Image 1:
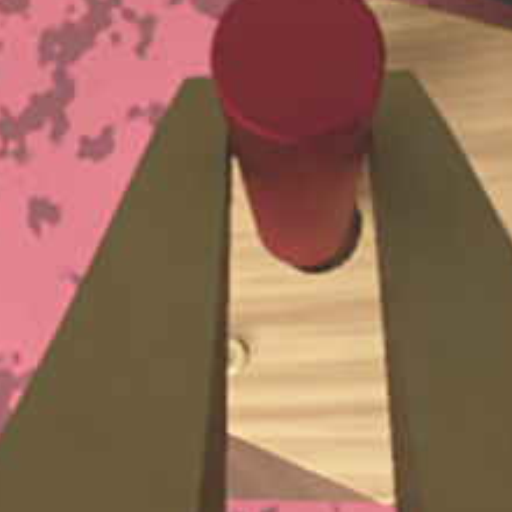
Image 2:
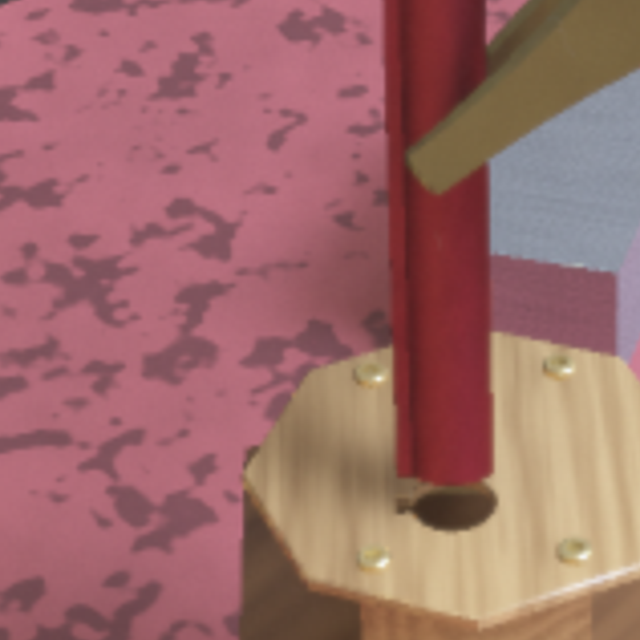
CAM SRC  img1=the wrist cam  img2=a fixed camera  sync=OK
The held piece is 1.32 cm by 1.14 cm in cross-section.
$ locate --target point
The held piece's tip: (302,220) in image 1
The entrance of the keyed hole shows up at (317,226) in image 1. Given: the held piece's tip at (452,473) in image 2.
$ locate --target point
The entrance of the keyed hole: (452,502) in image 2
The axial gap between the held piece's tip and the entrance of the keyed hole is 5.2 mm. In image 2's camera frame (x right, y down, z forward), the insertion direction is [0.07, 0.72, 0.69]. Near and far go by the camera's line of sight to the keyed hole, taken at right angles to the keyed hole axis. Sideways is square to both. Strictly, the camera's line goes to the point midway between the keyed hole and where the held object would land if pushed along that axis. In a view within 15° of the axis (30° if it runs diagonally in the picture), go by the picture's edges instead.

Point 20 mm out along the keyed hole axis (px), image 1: (251,199)
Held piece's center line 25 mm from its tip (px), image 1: (301,179)
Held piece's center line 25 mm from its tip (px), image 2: (447,292)
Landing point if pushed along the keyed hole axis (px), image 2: (452,502)
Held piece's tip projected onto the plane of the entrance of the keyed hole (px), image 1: (317,226)
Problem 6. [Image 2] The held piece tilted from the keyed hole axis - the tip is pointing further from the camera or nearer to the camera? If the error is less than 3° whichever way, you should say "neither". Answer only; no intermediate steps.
Nearer
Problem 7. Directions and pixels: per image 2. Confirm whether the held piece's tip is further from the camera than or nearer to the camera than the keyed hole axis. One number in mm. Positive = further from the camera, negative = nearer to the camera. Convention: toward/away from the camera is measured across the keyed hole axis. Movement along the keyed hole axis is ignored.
0.0
